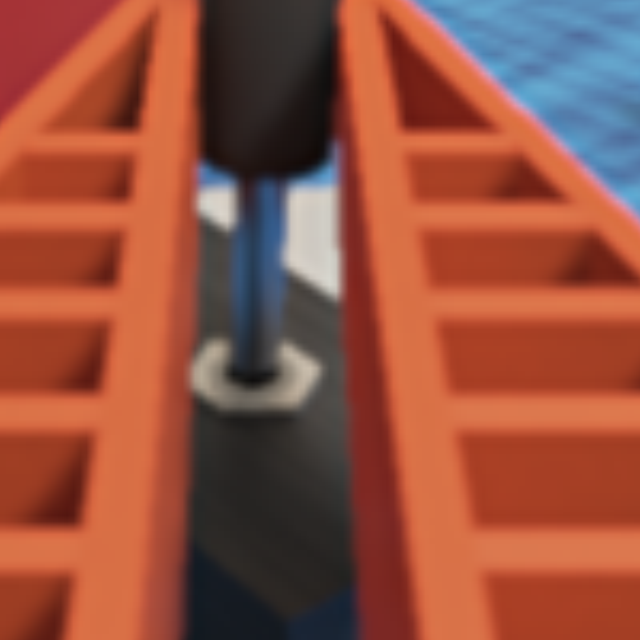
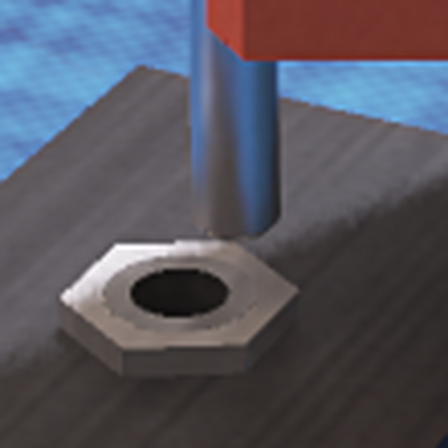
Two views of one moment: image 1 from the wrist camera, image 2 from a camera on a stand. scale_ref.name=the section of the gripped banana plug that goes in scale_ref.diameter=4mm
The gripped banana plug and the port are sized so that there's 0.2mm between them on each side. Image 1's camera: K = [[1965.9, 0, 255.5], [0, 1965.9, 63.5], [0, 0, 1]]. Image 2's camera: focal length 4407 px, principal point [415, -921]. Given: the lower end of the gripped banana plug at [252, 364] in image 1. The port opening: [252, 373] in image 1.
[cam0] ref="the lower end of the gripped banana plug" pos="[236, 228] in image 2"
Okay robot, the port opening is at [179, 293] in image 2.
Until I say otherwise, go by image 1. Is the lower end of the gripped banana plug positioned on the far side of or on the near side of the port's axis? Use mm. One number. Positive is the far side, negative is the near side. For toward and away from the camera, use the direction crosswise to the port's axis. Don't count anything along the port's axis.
-2.7
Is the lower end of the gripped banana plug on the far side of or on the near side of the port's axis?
near side
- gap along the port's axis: 2.6 mm
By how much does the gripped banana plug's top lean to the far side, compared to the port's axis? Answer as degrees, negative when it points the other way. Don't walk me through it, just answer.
0
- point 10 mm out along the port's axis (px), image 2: [180, 87]
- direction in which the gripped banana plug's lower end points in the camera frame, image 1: [-0.05, 0.91, 0.42]
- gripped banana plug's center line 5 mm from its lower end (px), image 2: [235, 124]
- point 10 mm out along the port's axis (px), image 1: [253, 259]
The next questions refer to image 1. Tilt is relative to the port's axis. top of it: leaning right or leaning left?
right
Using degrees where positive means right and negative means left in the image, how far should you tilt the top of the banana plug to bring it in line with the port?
-2°
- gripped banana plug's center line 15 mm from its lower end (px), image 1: [261, 187]
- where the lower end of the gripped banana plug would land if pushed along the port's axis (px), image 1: [252, 394]
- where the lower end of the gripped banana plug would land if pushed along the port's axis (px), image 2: [236, 281]
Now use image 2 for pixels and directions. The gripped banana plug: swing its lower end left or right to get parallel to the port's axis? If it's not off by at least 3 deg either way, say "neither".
neither
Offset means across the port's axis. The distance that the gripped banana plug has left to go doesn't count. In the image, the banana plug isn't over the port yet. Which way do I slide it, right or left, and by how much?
Left, 2.5 mm
